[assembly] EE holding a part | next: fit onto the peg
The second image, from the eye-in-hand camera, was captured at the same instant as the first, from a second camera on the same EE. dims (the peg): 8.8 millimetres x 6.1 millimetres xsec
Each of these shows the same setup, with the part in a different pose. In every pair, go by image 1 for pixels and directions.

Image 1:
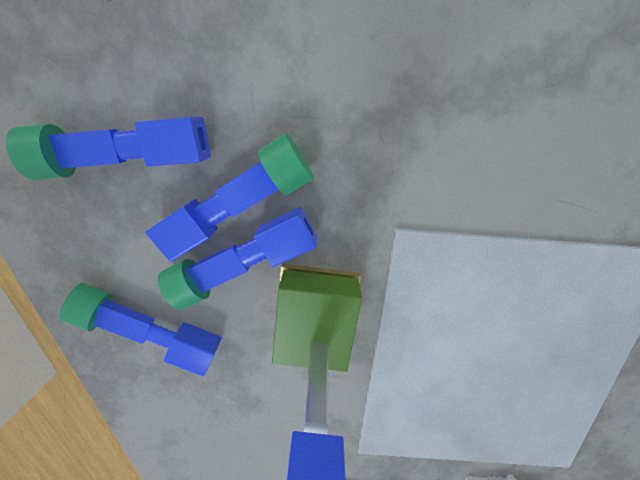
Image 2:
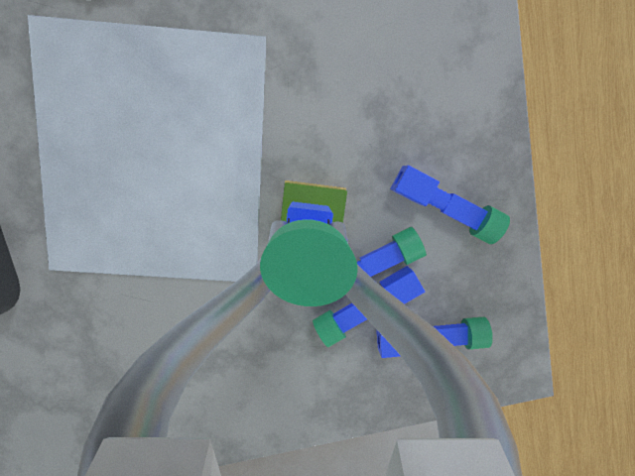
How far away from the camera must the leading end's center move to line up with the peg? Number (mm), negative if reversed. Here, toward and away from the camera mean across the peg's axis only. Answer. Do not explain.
0.0
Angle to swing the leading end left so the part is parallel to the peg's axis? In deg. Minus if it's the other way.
0
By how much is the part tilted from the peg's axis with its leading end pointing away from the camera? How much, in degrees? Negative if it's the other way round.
0
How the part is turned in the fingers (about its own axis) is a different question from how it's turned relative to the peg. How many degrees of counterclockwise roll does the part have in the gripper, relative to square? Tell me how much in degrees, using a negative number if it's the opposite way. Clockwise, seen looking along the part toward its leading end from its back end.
-6
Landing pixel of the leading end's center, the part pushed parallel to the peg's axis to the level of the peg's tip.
(316, 428)
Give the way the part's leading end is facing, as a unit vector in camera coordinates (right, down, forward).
[0.02, -0.36, 0.93]

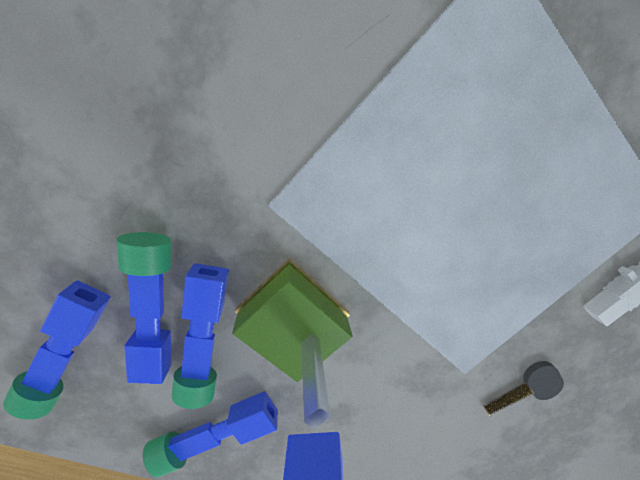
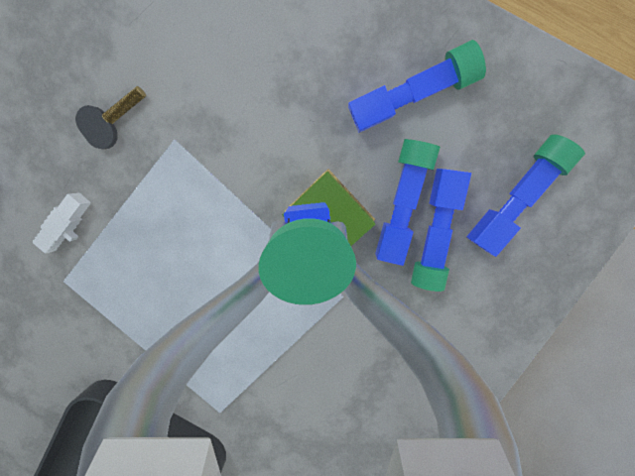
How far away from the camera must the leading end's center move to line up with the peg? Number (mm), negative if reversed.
-4.0
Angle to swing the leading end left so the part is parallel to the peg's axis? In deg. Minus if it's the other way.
+6
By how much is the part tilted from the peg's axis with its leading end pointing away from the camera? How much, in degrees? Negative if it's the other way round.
-1
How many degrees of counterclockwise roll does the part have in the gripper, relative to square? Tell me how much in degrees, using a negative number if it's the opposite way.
+7
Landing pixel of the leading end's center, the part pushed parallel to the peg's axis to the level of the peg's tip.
(314, 426)
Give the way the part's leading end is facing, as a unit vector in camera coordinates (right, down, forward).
[0.02, -0.37, 0.93]

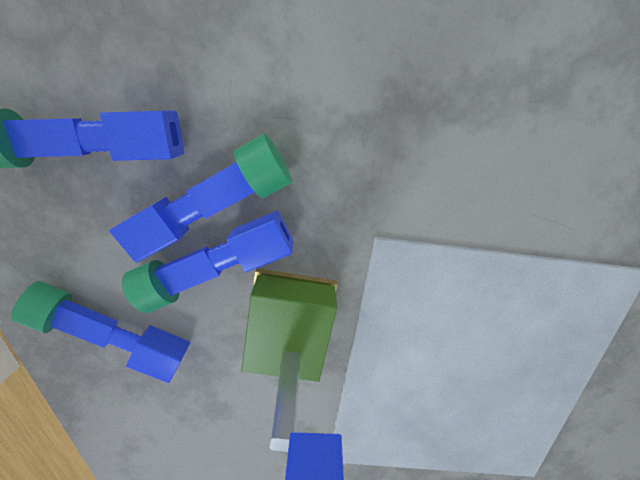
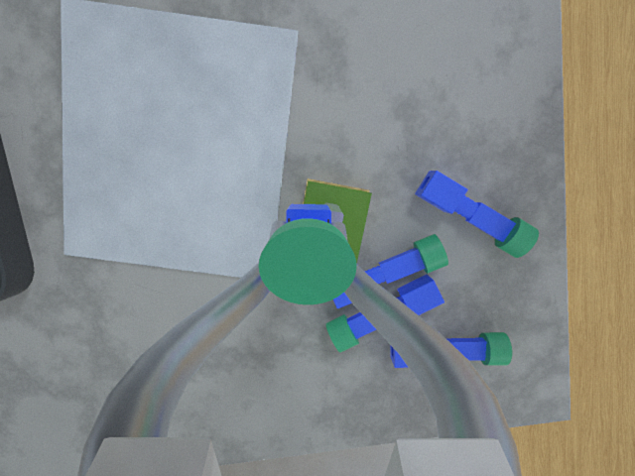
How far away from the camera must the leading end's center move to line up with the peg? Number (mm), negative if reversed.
+1.6
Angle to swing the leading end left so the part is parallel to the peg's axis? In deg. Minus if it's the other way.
+2
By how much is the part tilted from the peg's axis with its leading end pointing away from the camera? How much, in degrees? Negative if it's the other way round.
0
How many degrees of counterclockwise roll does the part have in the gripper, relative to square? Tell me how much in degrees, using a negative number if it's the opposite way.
0
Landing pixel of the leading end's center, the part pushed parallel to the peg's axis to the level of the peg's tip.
(315, 442)
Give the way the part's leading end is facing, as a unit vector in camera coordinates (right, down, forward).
[0.02, -0.37, 0.93]

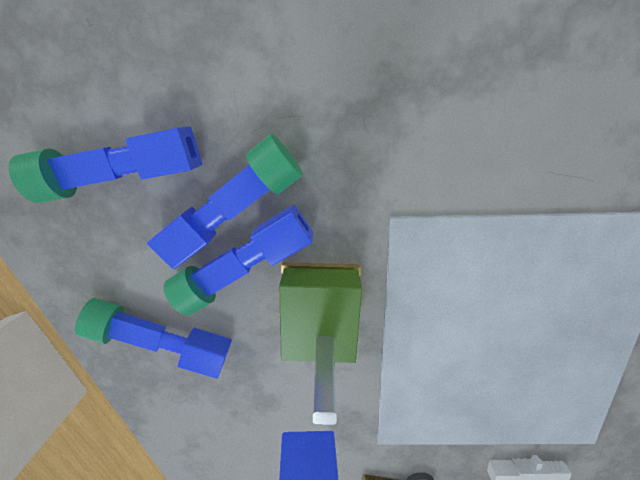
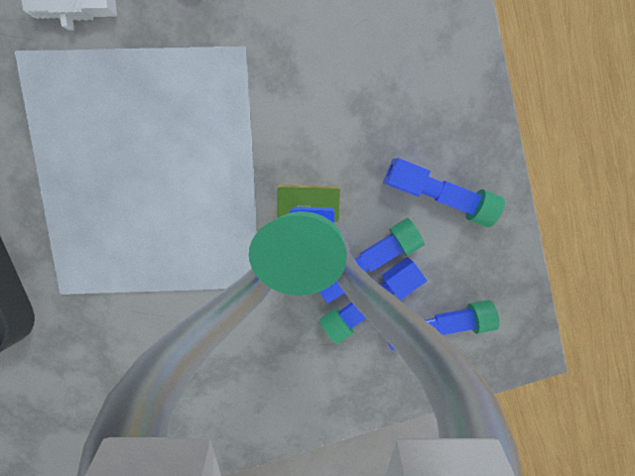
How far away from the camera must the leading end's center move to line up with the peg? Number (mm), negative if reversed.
+0.1
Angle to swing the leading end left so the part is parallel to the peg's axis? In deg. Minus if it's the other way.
-4
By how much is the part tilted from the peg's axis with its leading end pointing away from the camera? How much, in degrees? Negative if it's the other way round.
-3
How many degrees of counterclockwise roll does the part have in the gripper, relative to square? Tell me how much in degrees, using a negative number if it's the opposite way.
0
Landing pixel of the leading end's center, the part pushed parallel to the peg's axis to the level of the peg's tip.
(309, 417)
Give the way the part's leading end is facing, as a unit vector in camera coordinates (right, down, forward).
[-0.05, -0.42, 0.91]

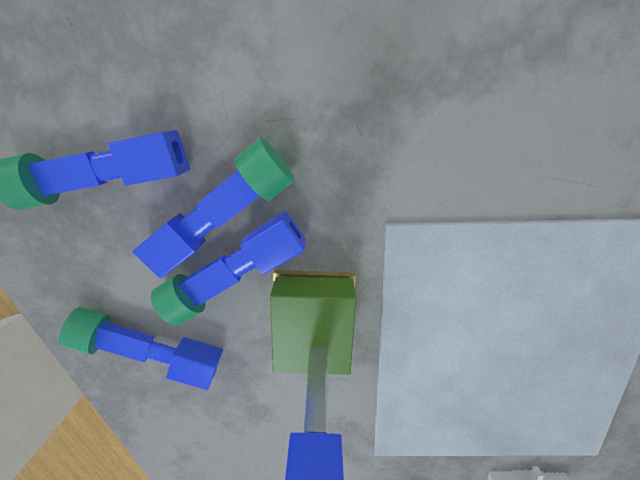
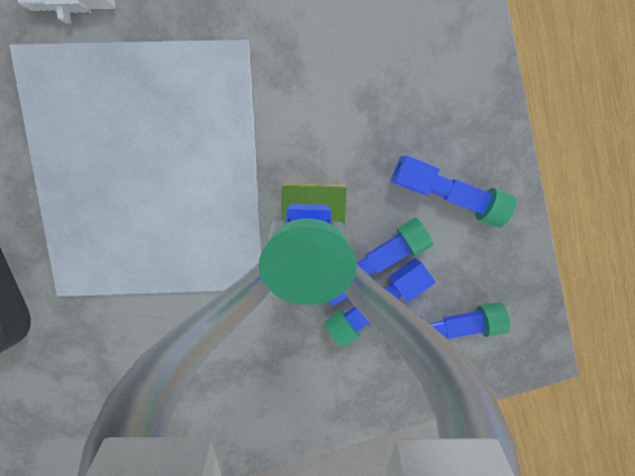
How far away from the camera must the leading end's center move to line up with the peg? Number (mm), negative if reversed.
0.0
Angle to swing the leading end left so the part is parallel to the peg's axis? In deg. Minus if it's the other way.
0
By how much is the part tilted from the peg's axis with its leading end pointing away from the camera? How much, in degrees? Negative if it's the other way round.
0
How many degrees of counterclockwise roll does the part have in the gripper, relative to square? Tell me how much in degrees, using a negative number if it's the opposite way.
0
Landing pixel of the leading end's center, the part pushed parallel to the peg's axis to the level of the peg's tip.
(315, 437)
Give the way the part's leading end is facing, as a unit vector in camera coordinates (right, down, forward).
[0.02, -0.37, 0.93]
